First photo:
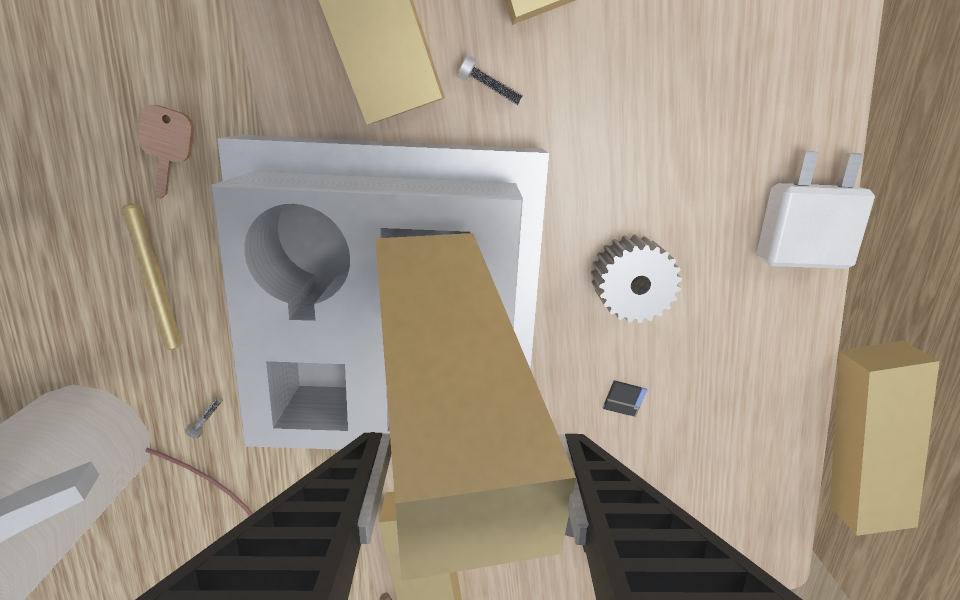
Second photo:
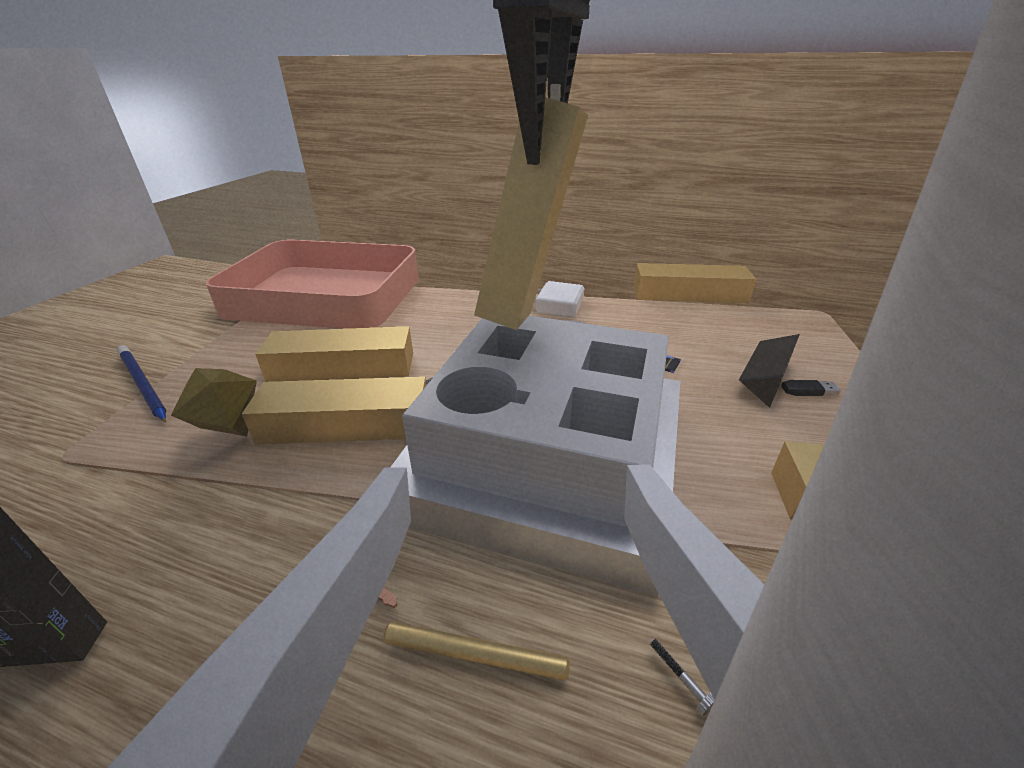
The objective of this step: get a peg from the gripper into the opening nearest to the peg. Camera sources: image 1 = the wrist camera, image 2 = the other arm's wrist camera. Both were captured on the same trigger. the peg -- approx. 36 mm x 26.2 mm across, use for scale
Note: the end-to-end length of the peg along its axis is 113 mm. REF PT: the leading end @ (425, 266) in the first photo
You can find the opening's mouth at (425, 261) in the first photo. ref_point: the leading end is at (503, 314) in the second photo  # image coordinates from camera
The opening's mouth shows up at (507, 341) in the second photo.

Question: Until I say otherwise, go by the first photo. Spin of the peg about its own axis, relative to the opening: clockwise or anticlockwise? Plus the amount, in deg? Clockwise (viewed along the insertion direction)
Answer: 2 deg anticlockwise

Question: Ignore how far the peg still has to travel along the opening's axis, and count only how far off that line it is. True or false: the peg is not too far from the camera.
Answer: True

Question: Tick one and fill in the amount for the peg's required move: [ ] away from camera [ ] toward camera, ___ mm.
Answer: Away from camera, 3.4 mm

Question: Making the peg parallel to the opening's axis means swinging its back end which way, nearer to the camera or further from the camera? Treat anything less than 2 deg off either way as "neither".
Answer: nearer

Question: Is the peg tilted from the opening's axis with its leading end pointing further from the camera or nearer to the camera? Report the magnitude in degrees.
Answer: 9 deg nearer

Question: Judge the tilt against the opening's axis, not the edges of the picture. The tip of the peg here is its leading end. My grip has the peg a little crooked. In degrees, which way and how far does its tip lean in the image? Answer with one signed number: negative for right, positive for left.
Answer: 14°
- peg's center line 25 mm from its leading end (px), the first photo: (433, 302)
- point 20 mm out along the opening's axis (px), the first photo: (420, 276)
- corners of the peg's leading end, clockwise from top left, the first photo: (375, 238), (473, 233), (471, 292), (380, 299)
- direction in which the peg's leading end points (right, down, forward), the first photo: [-0.19, -0.54, 0.82]
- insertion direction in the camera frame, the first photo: [-0.01, -0.35, 0.94]
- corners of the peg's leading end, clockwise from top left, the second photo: (473, 315), (492, 300), (530, 313), (516, 330)
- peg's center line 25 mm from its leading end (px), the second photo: (514, 274)
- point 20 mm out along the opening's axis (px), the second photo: (507, 312)
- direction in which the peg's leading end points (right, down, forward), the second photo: [-0.25, 0.86, 0.45]
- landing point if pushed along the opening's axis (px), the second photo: (504, 339)
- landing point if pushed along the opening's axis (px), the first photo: (429, 254)

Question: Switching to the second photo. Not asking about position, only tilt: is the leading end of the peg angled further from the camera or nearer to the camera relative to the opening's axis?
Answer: nearer

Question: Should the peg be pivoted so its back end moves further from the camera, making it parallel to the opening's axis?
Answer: no
